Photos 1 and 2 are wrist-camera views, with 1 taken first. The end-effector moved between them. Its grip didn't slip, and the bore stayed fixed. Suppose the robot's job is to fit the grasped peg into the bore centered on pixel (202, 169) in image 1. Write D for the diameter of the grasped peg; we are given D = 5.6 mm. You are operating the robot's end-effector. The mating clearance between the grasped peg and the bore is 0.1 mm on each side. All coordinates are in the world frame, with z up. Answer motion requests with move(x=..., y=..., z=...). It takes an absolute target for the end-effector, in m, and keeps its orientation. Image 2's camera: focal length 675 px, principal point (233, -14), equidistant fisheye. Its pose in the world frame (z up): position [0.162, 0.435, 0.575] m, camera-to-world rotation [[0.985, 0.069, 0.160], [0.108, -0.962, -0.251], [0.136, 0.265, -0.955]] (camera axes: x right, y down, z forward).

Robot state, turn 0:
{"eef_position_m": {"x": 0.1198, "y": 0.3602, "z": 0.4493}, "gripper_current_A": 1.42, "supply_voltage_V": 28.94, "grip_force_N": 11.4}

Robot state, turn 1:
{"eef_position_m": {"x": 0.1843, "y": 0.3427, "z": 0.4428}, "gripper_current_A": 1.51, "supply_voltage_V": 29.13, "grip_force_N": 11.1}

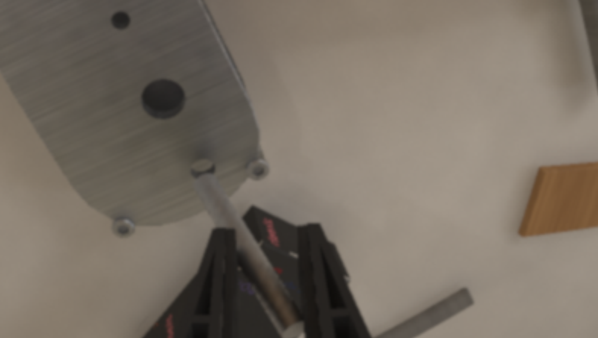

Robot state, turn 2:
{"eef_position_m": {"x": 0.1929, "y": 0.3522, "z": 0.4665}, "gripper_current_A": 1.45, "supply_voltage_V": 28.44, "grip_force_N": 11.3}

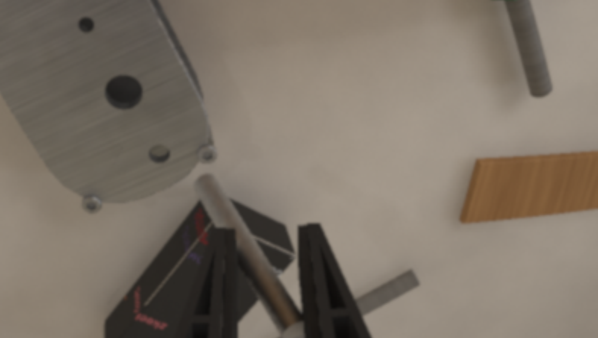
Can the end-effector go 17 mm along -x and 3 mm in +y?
move(x=0.1759, y=0.3552, z=0.4665)
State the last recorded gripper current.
1.45 A
